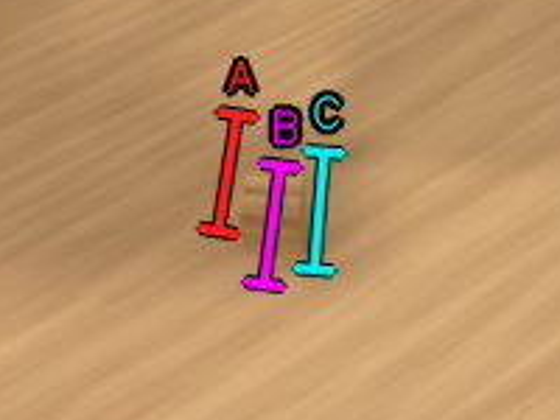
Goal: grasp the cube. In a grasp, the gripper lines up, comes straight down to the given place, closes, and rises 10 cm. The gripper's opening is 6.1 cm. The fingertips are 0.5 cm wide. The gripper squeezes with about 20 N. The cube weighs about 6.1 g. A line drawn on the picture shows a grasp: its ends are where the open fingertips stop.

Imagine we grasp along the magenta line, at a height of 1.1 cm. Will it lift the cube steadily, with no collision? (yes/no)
yes
